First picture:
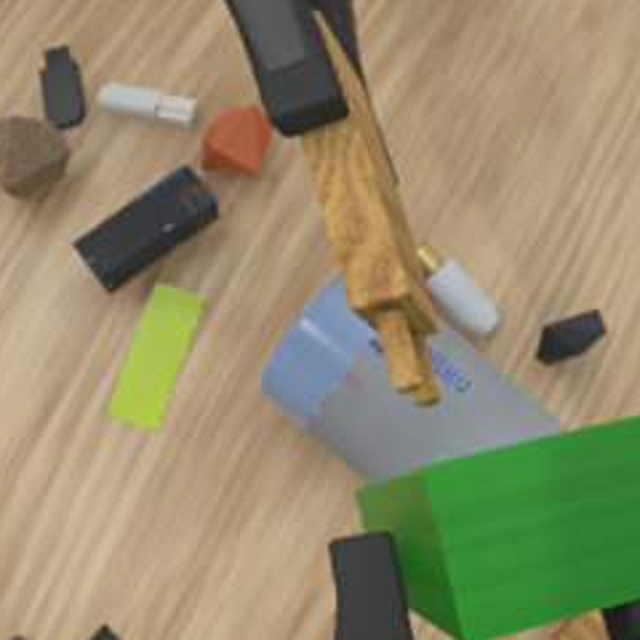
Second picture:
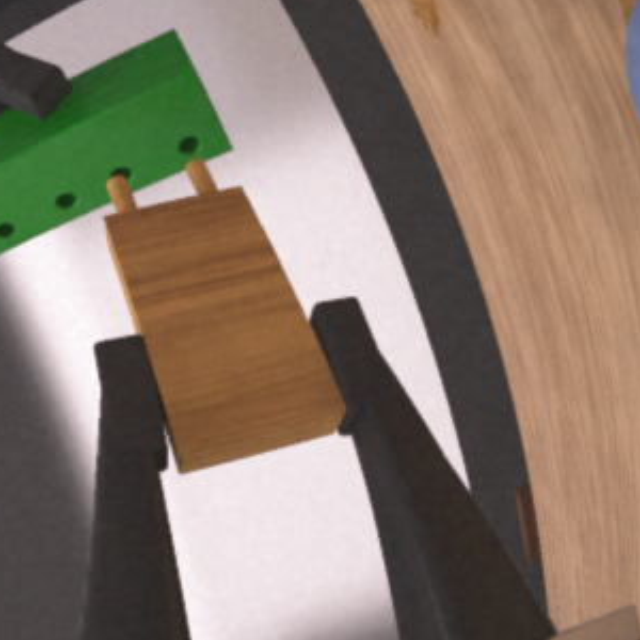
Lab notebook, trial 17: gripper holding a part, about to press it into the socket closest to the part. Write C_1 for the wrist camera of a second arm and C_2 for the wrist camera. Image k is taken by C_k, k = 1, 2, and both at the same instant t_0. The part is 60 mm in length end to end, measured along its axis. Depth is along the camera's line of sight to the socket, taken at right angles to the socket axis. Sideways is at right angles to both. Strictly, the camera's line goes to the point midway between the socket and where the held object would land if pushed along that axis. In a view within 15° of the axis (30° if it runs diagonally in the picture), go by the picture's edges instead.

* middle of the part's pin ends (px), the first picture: [420, 398]
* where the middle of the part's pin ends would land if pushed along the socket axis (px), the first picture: [438, 467]

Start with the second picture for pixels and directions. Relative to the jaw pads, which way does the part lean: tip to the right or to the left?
left

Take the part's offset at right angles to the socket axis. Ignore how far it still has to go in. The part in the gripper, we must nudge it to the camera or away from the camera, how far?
Away from the camera, 6.5 mm.

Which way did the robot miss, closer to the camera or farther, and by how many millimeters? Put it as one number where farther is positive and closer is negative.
-6.5 mm

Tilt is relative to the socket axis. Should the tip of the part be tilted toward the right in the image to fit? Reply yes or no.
yes

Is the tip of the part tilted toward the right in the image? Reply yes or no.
no
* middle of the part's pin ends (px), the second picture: [155, 172]
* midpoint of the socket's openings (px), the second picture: [155, 160]

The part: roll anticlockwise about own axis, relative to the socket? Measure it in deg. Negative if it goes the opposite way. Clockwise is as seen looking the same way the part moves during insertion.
-20

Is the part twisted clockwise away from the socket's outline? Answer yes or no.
Yes
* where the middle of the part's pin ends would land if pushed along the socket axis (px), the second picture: [144, 140]
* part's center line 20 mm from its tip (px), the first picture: [385, 271]
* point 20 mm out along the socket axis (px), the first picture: [445, 324]
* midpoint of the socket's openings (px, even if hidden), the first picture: [481, 456]
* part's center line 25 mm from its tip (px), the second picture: [196, 267]
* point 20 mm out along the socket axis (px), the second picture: [178, 227]

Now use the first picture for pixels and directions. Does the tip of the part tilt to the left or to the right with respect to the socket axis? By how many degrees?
1° left
